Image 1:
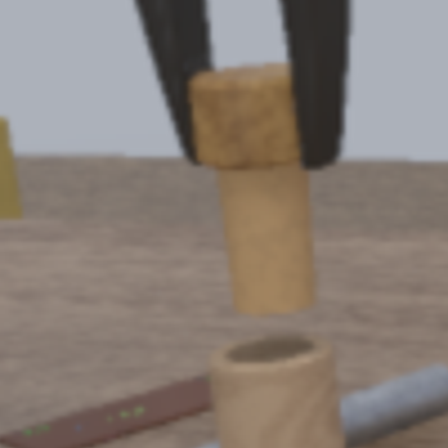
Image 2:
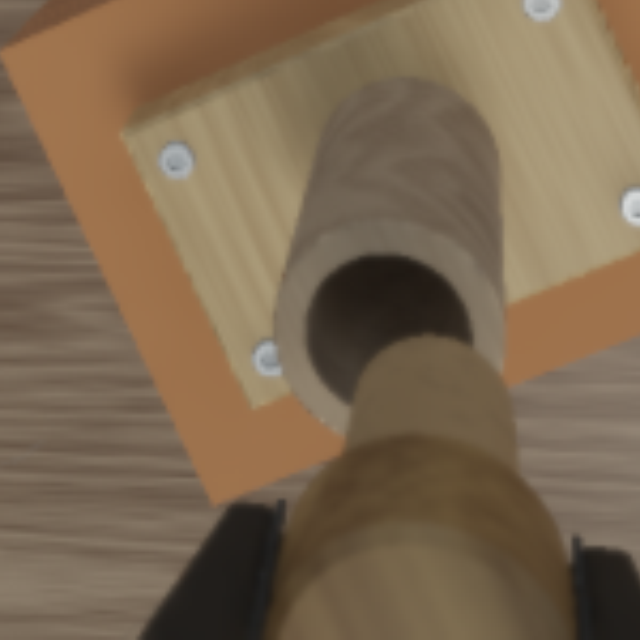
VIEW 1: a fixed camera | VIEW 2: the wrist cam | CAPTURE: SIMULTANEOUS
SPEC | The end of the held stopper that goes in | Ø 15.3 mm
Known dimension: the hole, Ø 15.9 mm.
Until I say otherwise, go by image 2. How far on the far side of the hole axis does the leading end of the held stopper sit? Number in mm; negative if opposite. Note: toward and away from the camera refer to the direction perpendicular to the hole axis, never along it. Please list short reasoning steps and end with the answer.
Image 2: leading end at [433, 415], hole at [388, 336]
Image 1: leading end at [275, 305], hole at [270, 350]
Let g be the gap along the axis, d the offset away from image 2's camera, and s the offset to the right in image 2
s ≈ 4.7 mm
In image 2 it looks 5.9 mm out along the axis: 0.42 g + 0.91 d - 0.03 s = 5.9
In image 1 it looks 7.6 mm out along the axis: 0.97 g - 0.2 d - 0.17 s = 7.6
Solving: g = 9.2 mm, d = 2.4 mm
Answer: 2.4
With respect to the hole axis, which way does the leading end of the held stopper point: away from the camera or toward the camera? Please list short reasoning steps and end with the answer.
If it were straight, the held stopper would be seen about 27° from end-on
It's seen about 24° from end-on
Its back end leans 27 - 24 = 3° toward the camera, so its leading end points away from the camera
Answer: away
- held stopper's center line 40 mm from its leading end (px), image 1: [252, 73]
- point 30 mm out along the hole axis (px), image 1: [248, 182]
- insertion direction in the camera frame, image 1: [0.10, 0.95, 0.29]
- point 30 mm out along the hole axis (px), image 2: [367, 508]
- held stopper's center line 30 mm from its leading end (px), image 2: [422, 604]
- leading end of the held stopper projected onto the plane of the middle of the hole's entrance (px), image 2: [435, 367]
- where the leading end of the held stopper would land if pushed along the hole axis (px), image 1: [282, 356]
